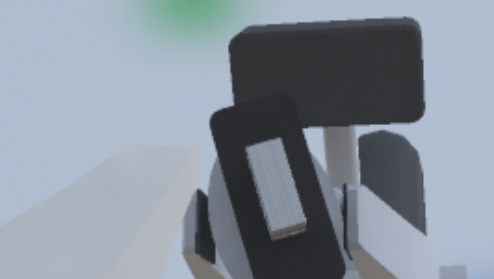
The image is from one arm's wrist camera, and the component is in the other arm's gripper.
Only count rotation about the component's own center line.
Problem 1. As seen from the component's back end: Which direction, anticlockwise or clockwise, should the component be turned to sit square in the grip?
Anticlockwise

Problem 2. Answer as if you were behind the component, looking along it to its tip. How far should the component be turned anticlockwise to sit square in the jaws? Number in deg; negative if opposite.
16
